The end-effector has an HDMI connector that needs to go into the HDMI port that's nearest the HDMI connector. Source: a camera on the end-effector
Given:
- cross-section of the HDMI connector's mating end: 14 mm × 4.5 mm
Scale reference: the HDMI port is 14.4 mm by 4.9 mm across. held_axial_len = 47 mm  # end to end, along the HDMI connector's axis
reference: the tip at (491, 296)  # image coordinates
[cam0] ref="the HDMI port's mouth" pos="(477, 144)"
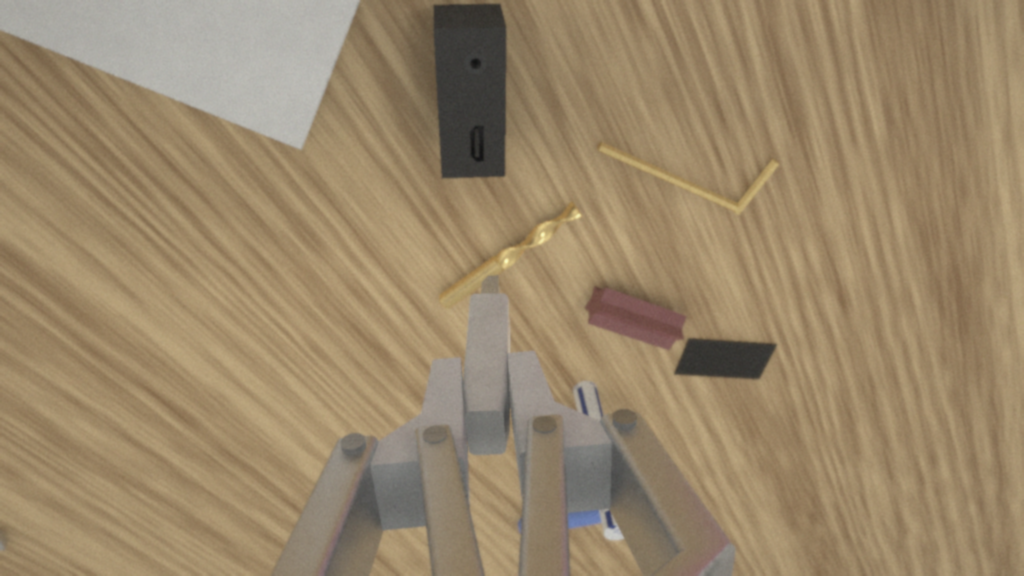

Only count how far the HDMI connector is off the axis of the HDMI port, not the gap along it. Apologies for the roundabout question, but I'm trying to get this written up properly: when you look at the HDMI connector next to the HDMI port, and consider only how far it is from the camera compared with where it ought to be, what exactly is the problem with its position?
It's too far from the camera
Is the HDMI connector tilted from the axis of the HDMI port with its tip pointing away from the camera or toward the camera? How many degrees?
Away, 1°
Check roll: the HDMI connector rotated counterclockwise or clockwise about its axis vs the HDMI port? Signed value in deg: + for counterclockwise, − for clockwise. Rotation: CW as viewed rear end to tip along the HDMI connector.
3
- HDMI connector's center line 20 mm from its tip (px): (489, 346)
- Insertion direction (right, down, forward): [-0.08, -0.61, 0.79]
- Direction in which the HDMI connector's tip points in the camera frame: [0.01, -0.60, 0.80]
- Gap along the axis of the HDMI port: 87 mm
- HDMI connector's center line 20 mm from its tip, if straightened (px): (496, 347)
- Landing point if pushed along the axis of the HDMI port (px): (475, 146)
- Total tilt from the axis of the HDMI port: 5°
